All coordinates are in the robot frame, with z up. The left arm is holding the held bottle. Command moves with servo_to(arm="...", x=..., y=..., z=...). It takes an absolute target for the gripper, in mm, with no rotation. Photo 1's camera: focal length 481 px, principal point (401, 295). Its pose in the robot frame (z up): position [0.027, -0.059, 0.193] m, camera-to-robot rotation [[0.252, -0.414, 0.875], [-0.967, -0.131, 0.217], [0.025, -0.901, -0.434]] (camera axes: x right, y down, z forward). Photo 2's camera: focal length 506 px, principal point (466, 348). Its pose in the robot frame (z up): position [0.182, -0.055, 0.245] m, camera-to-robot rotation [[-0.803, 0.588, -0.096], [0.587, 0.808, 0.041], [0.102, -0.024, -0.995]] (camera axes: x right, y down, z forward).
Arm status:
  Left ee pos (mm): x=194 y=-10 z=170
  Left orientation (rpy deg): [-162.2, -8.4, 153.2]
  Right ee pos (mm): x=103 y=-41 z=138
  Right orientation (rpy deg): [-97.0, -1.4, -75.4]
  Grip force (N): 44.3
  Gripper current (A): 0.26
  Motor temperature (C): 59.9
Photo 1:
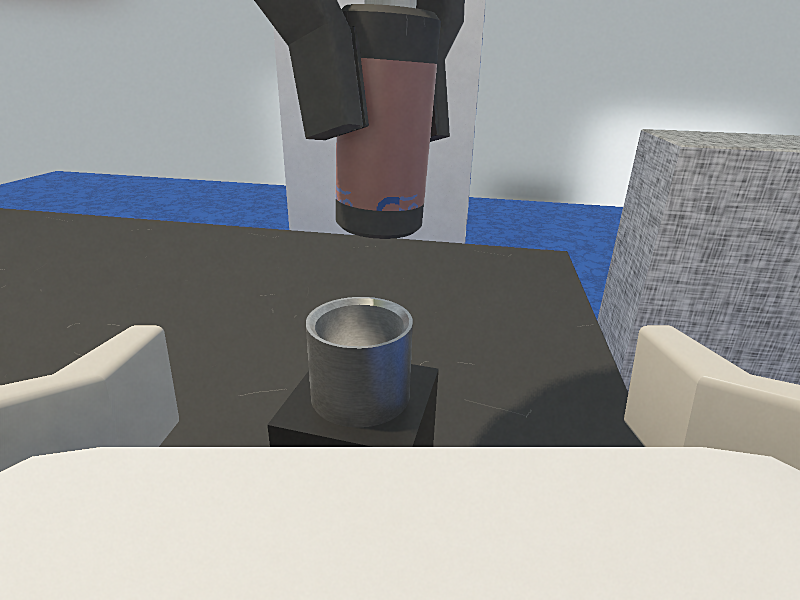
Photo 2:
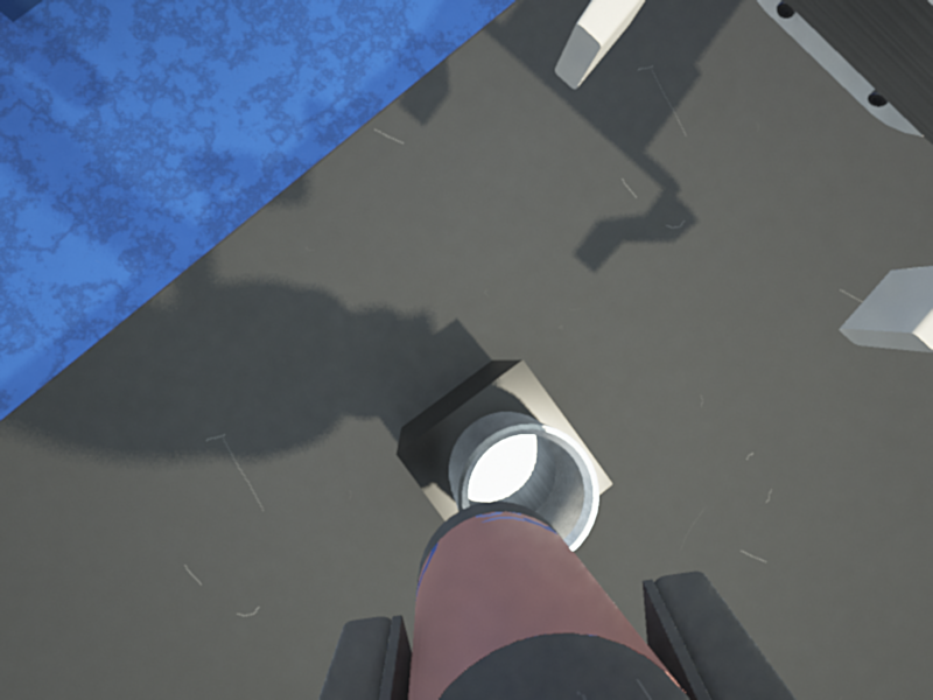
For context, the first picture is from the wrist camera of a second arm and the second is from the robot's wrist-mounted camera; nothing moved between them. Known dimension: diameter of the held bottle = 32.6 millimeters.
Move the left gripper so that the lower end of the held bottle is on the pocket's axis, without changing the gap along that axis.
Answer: servo_to(arm="left", x=177, y=-8, z=170)
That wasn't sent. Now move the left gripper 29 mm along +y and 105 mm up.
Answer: servo_to(arm="left", x=194, y=19, z=275)
